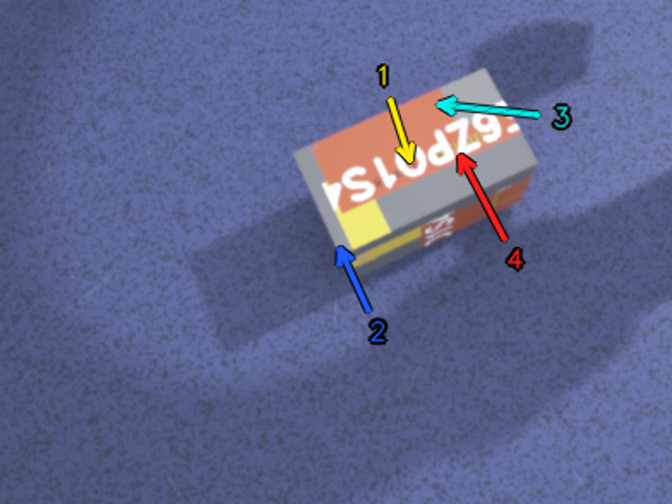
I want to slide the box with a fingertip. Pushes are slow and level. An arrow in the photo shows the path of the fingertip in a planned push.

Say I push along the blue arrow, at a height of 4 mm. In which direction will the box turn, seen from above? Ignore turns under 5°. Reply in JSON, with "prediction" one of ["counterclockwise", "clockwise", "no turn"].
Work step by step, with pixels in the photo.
The push goes from [368, 310] to [340, 249].
In the photo, it goes mostly up.
The center of mass is at [416, 179]. Projected to the push's height, it's at [416, 194].
The push's line passes left of the center of mass.
Pushing up, left of the center of mass, turns it clockwise.
Answer: {"prediction": "clockwise"}
